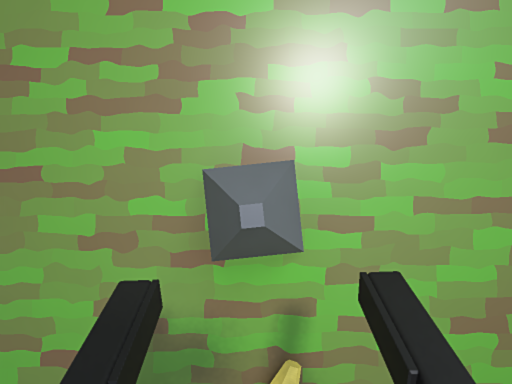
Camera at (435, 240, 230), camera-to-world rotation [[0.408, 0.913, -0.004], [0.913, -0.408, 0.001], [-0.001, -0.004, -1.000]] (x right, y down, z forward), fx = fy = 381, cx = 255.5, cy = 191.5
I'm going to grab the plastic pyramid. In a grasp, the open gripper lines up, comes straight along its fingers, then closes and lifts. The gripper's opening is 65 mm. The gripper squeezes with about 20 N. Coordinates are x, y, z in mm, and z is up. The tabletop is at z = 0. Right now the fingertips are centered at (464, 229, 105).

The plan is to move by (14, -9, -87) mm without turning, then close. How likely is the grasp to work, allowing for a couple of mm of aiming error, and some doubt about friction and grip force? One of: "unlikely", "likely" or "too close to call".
unlikely
